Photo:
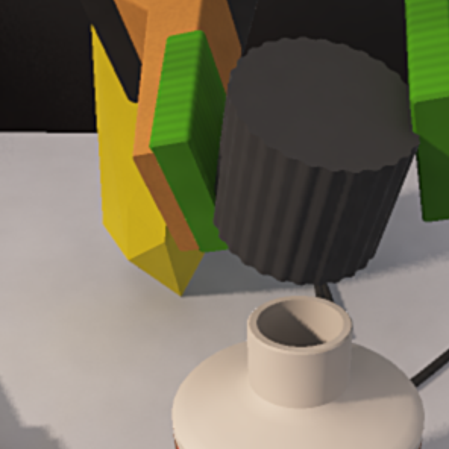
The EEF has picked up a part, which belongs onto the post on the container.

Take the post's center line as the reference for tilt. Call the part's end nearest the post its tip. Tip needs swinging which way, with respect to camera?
Toward the camera.
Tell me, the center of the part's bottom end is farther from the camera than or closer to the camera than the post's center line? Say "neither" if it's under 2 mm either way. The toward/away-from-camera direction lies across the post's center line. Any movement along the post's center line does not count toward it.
closer
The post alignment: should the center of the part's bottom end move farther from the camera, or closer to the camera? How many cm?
farther, 0.55 cm
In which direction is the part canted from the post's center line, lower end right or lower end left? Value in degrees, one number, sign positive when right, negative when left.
-11
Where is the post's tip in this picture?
(300, 322)
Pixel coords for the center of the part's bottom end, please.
(297, 220)
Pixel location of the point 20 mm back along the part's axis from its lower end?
(324, 114)
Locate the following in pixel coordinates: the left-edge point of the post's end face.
(249, 321)
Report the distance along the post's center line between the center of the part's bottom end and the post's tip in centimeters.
2.32 cm
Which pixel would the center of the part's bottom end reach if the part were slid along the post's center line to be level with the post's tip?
(295, 338)
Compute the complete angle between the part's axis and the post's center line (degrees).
21°
